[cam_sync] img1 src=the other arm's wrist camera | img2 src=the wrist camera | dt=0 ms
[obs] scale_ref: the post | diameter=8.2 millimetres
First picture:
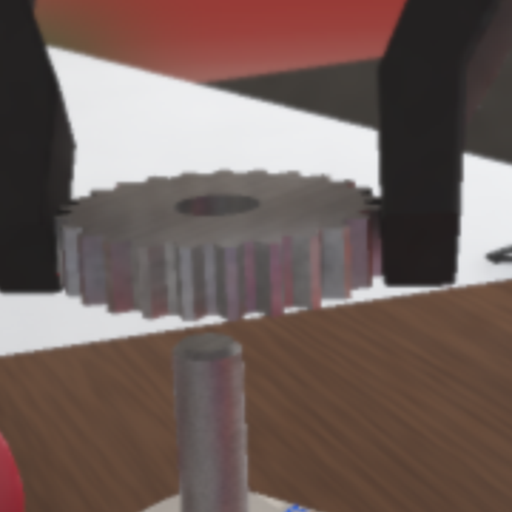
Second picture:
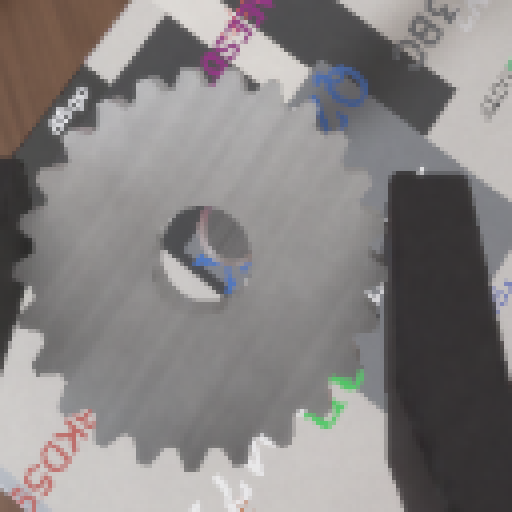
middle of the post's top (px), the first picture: (206, 342)
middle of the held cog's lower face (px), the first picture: (219, 271)
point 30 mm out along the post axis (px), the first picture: (193, 90)
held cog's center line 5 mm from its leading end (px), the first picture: (217, 230)
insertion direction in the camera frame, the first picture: [0.07, 0.97, 0.24]
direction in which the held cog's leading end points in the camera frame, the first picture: [0.07, 0.97, 0.24]
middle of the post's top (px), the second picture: (233, 229)
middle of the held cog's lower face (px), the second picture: (208, 248)
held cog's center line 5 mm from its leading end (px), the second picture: (204, 255)
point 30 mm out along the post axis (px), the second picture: (206, 274)
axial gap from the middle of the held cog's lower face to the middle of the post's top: 8.4 mm
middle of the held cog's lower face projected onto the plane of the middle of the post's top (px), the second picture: (216, 237)
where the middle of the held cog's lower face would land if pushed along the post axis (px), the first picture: (223, 339)
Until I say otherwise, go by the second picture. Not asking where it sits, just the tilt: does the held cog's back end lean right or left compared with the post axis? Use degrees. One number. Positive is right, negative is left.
0
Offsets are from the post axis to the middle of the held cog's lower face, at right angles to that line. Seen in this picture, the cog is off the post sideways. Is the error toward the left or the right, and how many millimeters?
Toward the left, 1.9 mm
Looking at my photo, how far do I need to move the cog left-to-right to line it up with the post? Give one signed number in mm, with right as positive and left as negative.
+1.9 mm
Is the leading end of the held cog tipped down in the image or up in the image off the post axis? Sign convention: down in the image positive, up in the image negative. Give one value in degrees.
0
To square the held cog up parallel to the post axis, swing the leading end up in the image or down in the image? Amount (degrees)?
0°
